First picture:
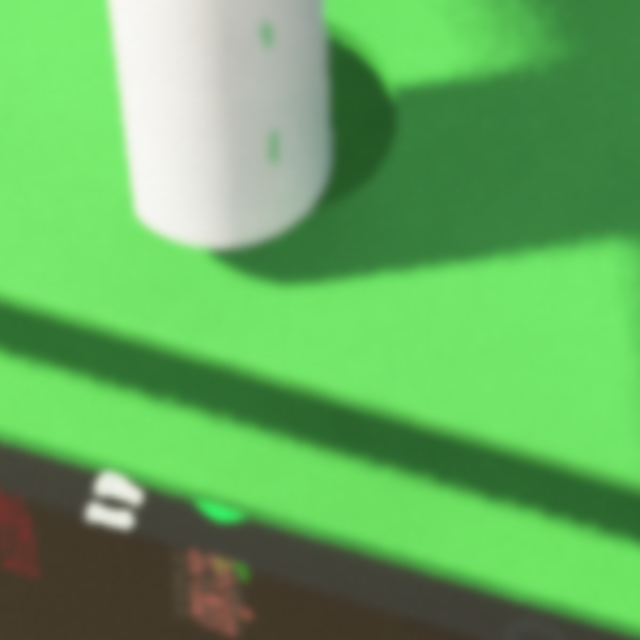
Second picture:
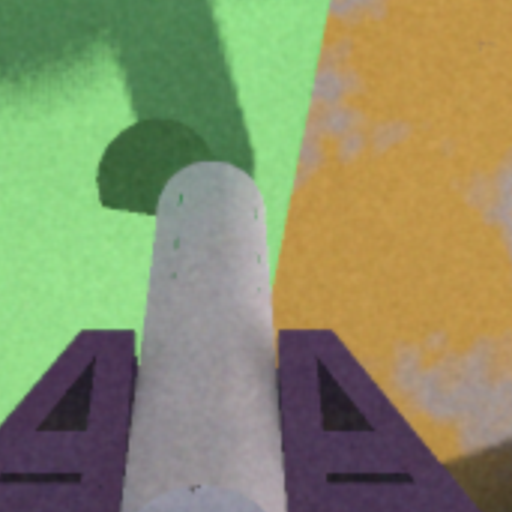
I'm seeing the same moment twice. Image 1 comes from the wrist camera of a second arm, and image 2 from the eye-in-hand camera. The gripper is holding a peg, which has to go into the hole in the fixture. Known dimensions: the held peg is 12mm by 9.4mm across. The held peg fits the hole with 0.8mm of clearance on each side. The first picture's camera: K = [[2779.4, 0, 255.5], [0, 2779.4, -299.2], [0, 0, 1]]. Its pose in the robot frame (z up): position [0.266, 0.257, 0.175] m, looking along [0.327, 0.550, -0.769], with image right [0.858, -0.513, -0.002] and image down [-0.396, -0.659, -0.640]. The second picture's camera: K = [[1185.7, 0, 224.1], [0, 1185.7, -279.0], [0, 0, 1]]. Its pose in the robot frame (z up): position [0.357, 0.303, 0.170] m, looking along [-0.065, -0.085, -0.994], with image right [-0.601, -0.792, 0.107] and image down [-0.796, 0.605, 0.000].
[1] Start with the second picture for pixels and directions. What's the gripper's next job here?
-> Tilt the peg's back end 7° to the right, pivoting on its tip. Shift the peg 5.3 mm to the left and 3.6 mm toward the viewer. Then guide it straight in.
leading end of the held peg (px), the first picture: (223, 157)
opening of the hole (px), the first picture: (281, 109)
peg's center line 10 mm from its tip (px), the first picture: (214, 44)
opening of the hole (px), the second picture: (156, 178)
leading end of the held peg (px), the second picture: (211, 213)
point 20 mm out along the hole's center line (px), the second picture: (166, 257)
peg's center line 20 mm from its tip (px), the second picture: (208, 313)
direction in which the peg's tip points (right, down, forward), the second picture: [0.00, -0.05, 1.00]
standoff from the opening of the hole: 4.0 mm
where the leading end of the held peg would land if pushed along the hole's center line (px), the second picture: (207, 199)
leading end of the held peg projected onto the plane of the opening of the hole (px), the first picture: (224, 193)
